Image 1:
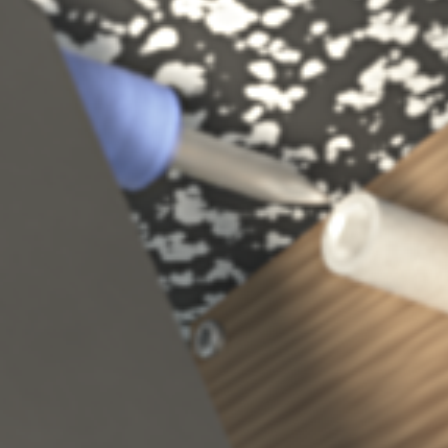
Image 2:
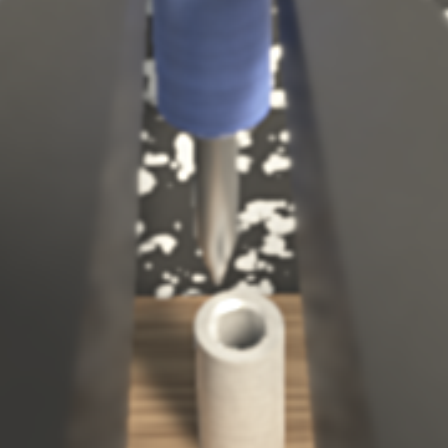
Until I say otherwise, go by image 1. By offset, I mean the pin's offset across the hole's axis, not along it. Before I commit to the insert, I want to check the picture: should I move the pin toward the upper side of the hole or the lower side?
Move it toward the lower side in the picture.
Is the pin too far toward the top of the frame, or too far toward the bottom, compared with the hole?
Too far toward the top
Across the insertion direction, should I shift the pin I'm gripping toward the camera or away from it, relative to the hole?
I should shift it toward the camera.
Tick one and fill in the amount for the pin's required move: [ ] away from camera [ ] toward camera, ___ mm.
Toward camera, 5.4 mm
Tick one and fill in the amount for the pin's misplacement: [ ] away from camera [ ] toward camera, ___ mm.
Away from camera, 5.4 mm
